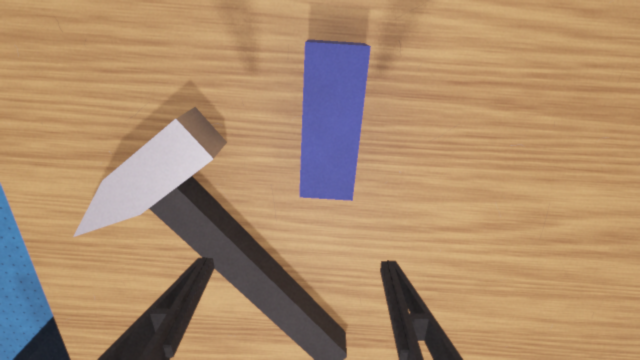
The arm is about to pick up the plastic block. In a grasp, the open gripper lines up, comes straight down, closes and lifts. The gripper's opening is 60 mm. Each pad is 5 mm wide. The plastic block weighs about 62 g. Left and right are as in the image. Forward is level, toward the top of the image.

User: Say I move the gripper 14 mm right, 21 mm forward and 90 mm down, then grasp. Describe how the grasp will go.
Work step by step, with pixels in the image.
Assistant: Open fingertips: (281, 133) and (384, 134)
Their height above the table: 7 mm
Way in: clear.
The fingers overlap it by 21 mm from their tips.
Width at the pads: 30 mm
Once gripped, the pads press on it head-on.
Weight: about 62 g
Center of mass: (331, 122), 9 mm horizontally from the middle of where it's gripped
The pads can hold that.
Answer: It's held firmly, and lifts cleanly.
